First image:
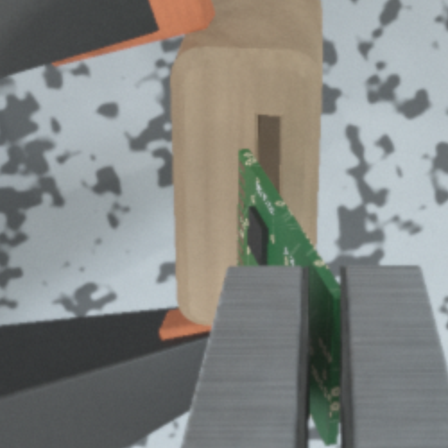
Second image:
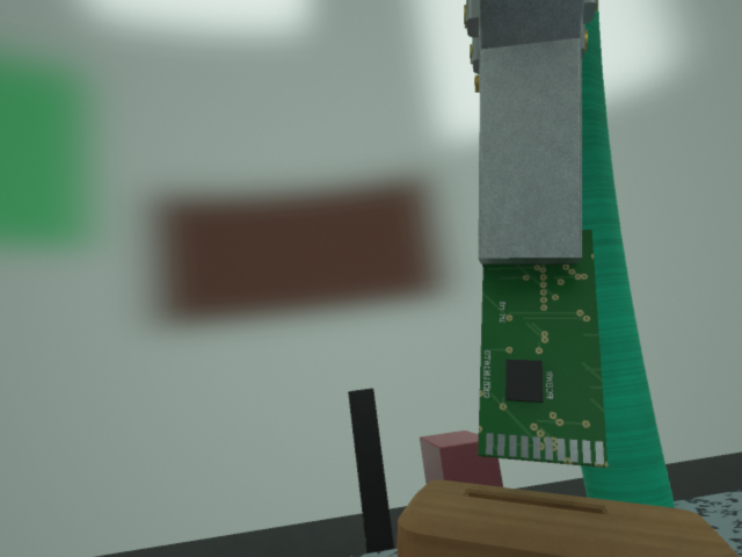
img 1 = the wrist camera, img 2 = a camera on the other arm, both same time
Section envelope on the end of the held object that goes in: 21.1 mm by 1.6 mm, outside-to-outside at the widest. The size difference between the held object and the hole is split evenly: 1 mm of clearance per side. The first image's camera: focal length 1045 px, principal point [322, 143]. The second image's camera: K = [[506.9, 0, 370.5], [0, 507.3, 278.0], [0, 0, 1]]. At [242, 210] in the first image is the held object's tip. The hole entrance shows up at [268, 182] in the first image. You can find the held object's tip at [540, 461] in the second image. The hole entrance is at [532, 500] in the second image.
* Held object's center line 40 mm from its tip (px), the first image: [323, 351]
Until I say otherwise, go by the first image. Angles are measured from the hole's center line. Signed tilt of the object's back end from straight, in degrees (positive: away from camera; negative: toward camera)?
-3°
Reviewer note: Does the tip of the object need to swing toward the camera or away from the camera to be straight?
The tip needs to swing 3° toward the camera.
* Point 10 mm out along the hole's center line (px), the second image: [532, 443]
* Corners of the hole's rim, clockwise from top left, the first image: [257, 116], [280, 116], [278, 245], [256, 244]
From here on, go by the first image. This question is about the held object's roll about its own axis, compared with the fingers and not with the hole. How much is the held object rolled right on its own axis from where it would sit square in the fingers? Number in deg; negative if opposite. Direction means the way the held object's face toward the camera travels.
+3
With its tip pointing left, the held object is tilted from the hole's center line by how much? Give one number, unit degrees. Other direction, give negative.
+18
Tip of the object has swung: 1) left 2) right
1
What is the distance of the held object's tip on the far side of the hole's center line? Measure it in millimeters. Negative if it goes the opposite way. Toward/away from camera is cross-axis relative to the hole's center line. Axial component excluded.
+1.7
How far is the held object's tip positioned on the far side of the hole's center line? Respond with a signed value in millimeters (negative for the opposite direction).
+1.7
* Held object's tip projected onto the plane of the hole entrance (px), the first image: [245, 188]
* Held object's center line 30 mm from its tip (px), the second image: [537, 300]
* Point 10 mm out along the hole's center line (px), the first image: [265, 210]
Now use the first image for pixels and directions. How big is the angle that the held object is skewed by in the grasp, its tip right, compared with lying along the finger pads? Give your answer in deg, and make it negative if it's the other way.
-18
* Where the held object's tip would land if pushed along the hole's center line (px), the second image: [540, 508]
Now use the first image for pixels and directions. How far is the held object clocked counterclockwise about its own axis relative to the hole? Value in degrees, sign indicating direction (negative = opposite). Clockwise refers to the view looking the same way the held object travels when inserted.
-1
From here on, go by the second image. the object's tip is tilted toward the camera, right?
yes
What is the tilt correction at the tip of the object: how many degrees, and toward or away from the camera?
18° away from the camera
